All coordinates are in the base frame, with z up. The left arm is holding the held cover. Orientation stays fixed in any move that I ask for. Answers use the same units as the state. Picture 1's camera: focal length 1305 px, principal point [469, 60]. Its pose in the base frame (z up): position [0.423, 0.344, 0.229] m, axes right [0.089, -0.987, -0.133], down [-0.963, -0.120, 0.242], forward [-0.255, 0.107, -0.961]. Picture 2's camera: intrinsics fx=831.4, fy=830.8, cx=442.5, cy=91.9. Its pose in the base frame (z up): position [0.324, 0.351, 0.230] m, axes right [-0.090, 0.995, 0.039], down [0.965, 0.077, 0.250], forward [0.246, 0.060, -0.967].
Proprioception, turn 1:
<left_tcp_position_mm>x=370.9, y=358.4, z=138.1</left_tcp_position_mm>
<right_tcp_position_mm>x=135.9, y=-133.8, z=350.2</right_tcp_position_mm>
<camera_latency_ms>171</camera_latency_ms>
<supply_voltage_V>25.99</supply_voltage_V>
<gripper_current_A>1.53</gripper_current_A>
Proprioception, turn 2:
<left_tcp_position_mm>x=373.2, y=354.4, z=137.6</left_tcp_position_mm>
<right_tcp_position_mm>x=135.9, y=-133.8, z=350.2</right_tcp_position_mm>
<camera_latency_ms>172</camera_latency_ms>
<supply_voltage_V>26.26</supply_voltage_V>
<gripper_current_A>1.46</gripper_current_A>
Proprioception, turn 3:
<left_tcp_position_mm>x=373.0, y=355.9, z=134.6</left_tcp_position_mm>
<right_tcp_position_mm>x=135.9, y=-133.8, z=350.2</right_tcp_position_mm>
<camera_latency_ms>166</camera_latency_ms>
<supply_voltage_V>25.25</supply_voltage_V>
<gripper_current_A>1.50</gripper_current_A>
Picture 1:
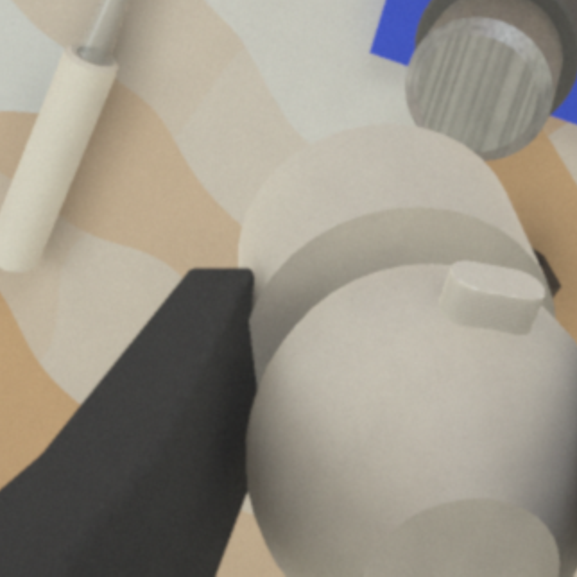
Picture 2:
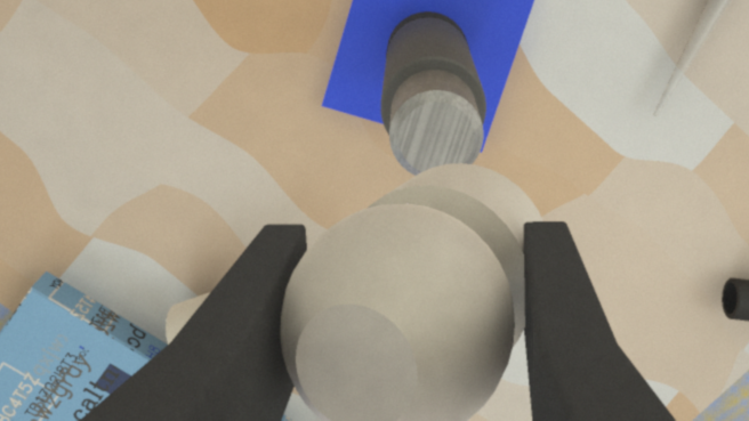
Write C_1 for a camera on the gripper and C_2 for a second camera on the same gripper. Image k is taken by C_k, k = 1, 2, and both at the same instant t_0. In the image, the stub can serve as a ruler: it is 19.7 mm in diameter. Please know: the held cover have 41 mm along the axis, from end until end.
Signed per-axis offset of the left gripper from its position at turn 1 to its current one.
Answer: x=2.1, y=-2.5, z=-3.5
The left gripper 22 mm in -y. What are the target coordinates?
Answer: x=373.0, y=333.9, z=134.6
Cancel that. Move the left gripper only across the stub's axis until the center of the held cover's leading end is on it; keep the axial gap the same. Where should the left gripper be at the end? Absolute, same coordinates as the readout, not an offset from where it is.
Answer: x=373.3, y=353.8, z=134.6
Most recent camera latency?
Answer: 166 ms
